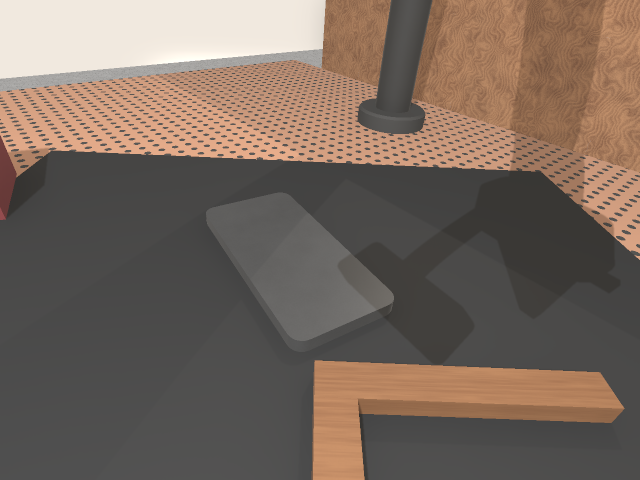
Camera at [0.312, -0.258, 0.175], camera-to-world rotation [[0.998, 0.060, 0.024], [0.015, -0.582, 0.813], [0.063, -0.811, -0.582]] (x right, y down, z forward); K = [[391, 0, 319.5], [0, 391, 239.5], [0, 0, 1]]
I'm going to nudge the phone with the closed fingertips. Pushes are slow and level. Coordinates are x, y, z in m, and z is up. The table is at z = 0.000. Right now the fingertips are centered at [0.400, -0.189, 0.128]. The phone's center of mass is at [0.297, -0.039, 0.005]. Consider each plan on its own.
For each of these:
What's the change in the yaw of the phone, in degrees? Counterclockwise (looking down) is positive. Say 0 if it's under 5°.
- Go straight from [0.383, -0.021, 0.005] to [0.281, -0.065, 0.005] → -33
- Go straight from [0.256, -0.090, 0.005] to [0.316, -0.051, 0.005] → 26
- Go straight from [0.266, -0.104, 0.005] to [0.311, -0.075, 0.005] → 18
